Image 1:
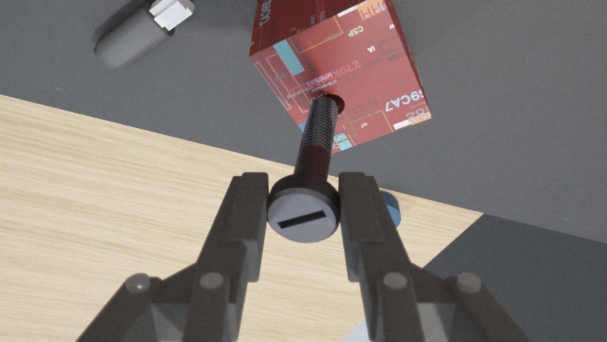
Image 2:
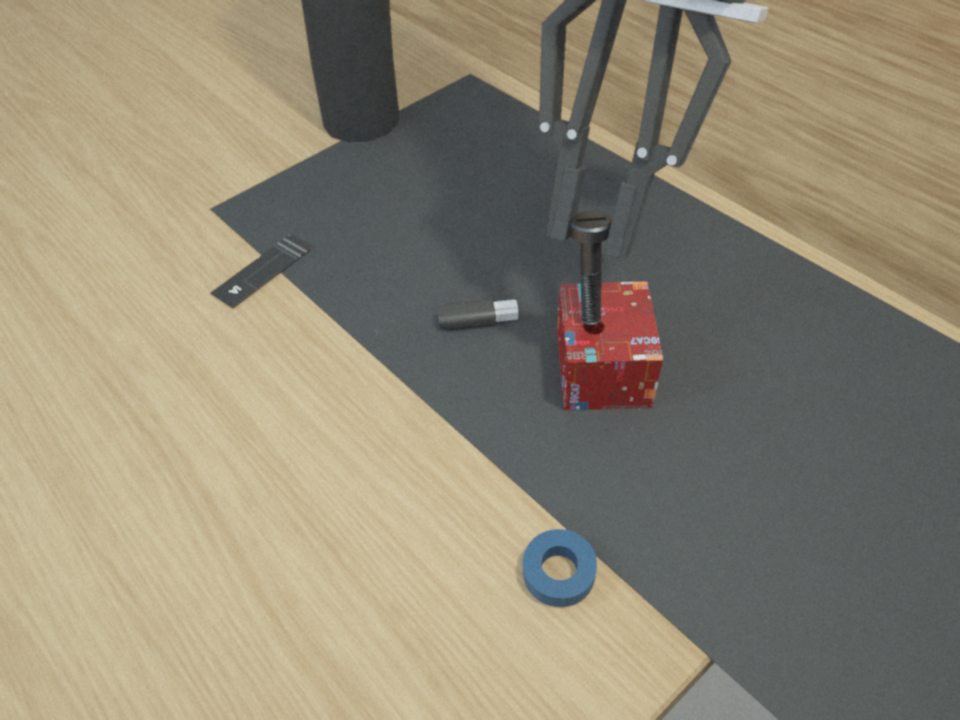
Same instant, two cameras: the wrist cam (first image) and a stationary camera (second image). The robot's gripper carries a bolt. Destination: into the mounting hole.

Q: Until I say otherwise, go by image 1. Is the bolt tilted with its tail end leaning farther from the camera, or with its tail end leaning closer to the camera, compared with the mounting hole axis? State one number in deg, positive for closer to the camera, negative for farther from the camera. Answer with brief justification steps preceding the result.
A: Tip at [324, 108]
50 mm back along its center line: [308, 187]
If it were straight, that would be at [328, 204]
The difference has a component of 16.0 px closer to the camera
At about 1.93 px/mm, that's 16.0 / 1.93 = 8.3 mm
Its tail end leans asin(8.3 / 50) = 10° that way, so its tip points farther from the camera
Final answer: 10
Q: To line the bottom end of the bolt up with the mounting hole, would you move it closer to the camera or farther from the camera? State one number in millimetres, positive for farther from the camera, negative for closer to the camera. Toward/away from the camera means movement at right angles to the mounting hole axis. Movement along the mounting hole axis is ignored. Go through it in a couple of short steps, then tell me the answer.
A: Image 1: tip at [324, 108], mounting hole at [330, 105]
Image 2: tip at [591, 319], mounting hole at [593, 326]
Let g be the gap along the axis, d the offset away from image 1's camera, and s the offset to the right in image 1
s ≈ -2.6 mm
In image 1 it looks 1.0 mm out along the axis: 0.63 g + 0.77 d + 0.01 s = 1.0
In image 2 it looks 4.3 mm out along the axis: 0.68 g - 0.72 d - 0.16 s = 4.3
Solving: g = 3.8 mm, d = -1.8 mm
Final answer: 1.8
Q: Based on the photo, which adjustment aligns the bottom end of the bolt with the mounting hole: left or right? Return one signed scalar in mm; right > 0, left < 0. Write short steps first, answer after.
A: Tip at [324, 108], mounting hole at [330, 105]
Gap along the axis ≈ 3.9 mm
Pushed straight in, it lands at [323, 102]
Its miss has a component of 6.1 px left
Scale that way ≈ 2.4 px/mm
Offset = 6.1 / 2.4 = 2.5 mm
Final answer: 2.5
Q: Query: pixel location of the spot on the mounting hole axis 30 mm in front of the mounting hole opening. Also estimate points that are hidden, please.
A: [333, 157]
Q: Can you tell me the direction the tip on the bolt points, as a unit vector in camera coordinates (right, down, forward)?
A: [0.14, -0.62, 0.78]
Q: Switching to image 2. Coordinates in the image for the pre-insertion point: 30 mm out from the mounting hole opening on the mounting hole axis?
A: [598, 290]
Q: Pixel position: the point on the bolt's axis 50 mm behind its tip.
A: [591, 244]
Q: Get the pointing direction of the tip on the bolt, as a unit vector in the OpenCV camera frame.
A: [0.09, 0.78, 0.62]
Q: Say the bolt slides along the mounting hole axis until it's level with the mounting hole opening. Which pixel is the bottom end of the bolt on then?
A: [590, 323]
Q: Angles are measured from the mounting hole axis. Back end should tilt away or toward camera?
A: toward
